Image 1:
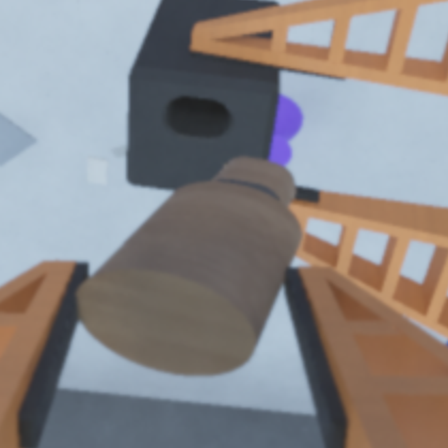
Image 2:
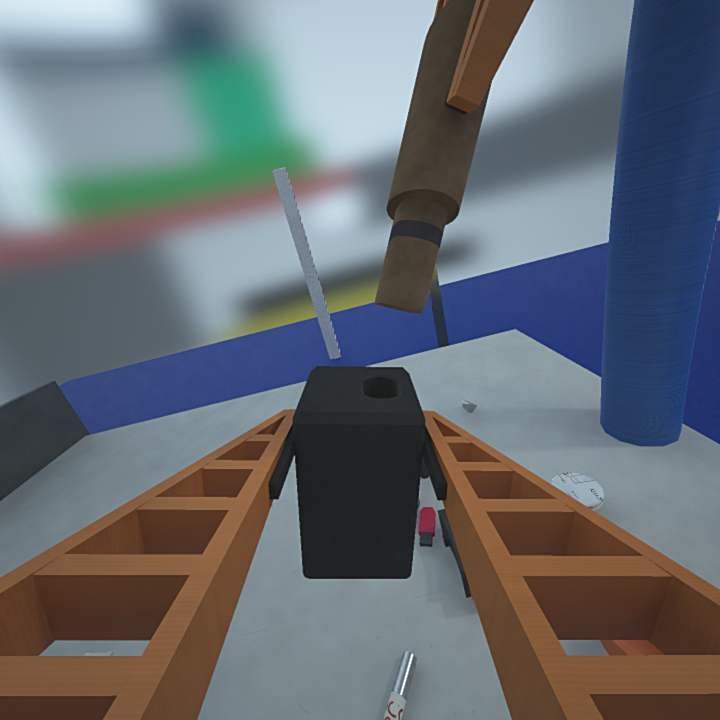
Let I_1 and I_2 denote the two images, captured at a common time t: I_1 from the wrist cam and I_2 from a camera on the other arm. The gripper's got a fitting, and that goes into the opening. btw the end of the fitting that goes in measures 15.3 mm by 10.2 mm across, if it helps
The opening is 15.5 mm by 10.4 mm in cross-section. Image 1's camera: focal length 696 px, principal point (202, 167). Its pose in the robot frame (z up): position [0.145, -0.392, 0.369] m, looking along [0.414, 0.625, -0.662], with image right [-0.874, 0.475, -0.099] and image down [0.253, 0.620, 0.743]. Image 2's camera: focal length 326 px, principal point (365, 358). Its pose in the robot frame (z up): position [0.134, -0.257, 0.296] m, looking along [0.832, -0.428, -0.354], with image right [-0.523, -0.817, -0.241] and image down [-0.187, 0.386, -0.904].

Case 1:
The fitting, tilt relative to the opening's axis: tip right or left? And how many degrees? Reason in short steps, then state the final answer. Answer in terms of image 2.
Tip at (397, 308)
50 mm back along its center line: (454, 70)
If it were straight, that would be at (412, 18)
The difference has a component of 50.7 px right
At about 5.36 px/mm, that's 50.7 / 5.36 = 9.5 mm
Its back end leans asin(9.5 / 50) = 11° that way, so its tip points left
So: left, 11°
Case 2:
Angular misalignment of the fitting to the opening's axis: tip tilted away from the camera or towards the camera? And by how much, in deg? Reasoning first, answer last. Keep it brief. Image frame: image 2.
If it were straight, the fitting would be seen about 79° from end-on
It's seen about 93° from end-on
Its back end leans 93 - 79 = 14° away from the camera, so its tip points towards the camera
So: towards, 14°
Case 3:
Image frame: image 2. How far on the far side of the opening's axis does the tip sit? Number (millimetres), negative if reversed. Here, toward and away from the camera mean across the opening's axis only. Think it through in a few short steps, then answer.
Image 2: tip at (397, 308), opening at (380, 385)
Image 1: tip at (258, 182), opening at (197, 119)
Let g be the gap along the axis, d the offset away from image 2's camera, and s the offset to the right in image 2
s ≈ 3.5 mm
In image 2 it looks 17.3 mm out along the axis: 0.91 g + 0.42 d - 0.01 s = 17.3
In image 1 it looks 14.4 mm across the axis (right is positive): -1.0 d - 0.01 s = 14.4
Solving: g = 25.7 mm, d = -14.4 mm
So: -14.4
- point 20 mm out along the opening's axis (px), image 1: (187, 166)
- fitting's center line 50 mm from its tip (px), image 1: (173, 307)
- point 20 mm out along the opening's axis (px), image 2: (383, 318)
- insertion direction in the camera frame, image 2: [-0.02, 0.94, 0.35]
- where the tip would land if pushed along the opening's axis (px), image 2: (392, 410)
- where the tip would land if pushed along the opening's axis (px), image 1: (262, 118)
